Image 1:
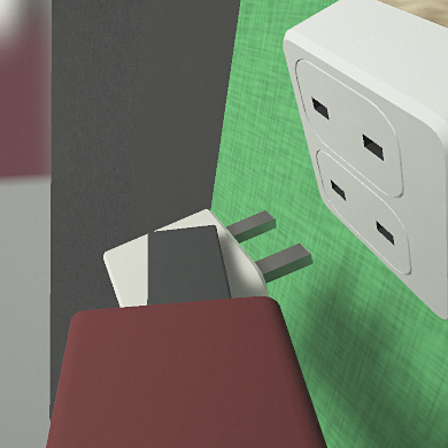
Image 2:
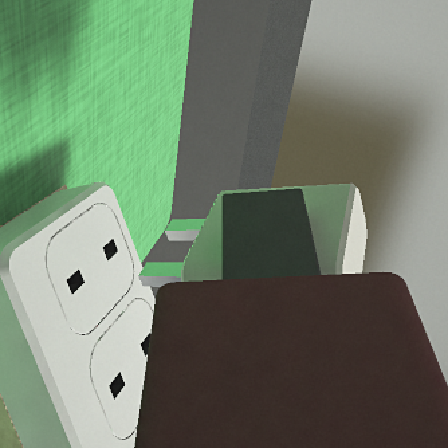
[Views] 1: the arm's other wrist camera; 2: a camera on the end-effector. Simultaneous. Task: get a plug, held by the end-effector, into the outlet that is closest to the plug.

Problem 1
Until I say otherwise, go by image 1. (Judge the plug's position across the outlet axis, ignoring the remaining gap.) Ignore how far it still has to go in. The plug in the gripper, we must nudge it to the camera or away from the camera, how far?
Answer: To the camera, 2.3 mm.
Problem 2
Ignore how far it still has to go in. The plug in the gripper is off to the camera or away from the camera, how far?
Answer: Away from the camera, 2.3 mm.
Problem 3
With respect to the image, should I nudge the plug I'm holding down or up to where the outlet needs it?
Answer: down
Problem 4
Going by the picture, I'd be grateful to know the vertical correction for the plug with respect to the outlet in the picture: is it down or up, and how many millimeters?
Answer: Down, 3.8 mm
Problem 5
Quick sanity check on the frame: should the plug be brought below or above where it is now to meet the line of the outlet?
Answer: Below
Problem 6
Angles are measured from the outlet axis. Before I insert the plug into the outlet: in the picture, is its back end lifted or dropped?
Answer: Lifted
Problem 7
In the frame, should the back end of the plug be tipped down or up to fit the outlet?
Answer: down
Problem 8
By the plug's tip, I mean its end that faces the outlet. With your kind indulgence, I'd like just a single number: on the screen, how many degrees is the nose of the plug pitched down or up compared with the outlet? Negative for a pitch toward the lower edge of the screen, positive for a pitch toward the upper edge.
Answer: -4.9°
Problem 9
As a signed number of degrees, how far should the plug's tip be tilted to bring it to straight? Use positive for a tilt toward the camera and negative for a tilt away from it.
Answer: +6.2°
